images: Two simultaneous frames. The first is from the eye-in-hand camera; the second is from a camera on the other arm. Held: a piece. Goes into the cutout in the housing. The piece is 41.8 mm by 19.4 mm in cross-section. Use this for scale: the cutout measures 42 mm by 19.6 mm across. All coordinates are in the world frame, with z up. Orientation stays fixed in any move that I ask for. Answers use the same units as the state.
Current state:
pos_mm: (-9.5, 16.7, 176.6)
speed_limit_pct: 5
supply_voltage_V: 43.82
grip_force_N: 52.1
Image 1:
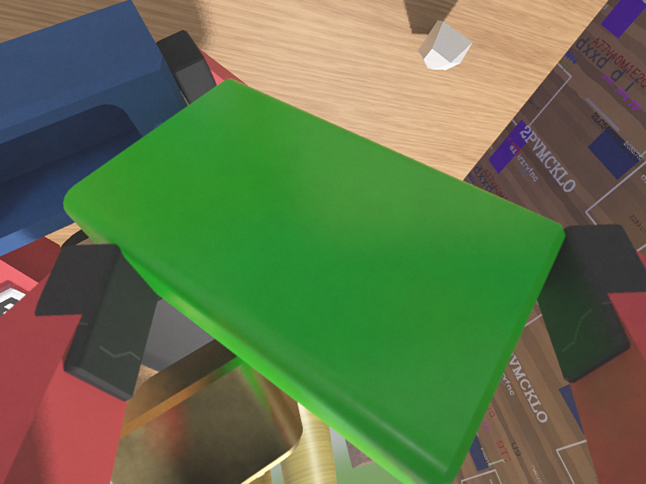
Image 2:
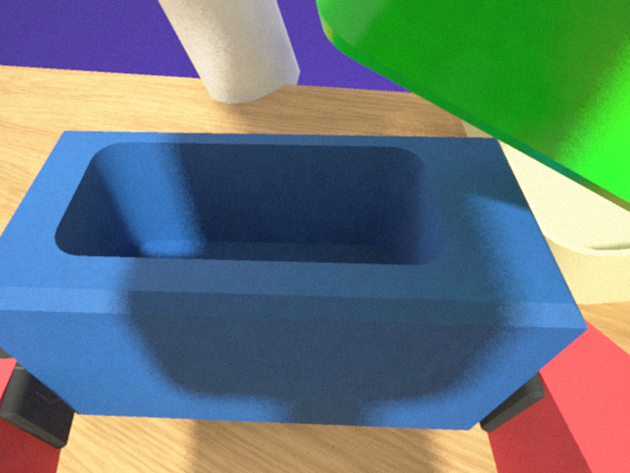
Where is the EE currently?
(-9.5, 16.7, 176.6)
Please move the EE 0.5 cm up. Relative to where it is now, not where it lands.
(0.0, 0.0, 5.0)
